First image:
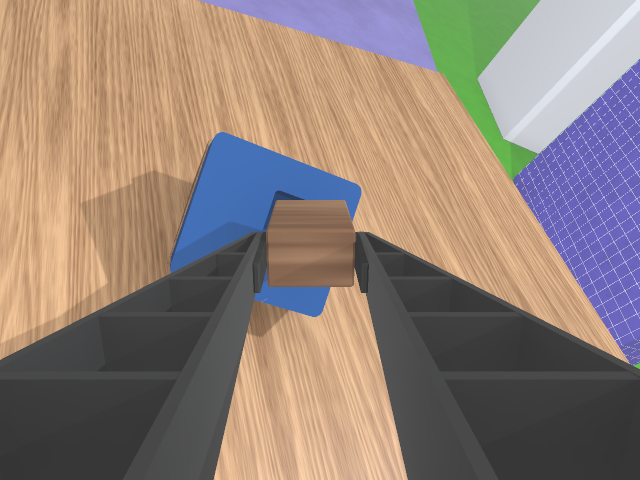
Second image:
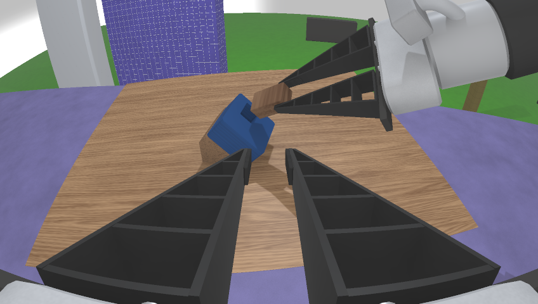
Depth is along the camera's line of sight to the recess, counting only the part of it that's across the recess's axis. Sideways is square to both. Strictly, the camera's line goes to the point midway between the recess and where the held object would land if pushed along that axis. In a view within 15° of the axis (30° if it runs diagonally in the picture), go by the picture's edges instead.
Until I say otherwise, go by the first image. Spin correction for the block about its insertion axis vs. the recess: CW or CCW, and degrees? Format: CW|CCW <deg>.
CW 21.2

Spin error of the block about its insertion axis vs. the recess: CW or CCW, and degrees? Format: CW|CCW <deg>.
CCW 21.2

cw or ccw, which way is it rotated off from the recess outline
ccw

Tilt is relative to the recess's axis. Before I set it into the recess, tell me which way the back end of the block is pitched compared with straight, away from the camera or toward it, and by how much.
Toward the camera by 14.5°

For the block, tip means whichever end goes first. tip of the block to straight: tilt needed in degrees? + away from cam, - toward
-14.5°

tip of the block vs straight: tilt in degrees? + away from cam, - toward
+14.5°

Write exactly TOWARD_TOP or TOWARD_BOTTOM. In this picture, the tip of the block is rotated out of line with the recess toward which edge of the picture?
TOWARD_TOP

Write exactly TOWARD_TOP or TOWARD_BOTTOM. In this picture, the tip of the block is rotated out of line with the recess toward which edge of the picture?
TOWARD_TOP

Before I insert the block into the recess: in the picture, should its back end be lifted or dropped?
Lifted

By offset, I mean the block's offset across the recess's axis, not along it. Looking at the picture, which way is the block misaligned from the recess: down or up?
Up

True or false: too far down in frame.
False
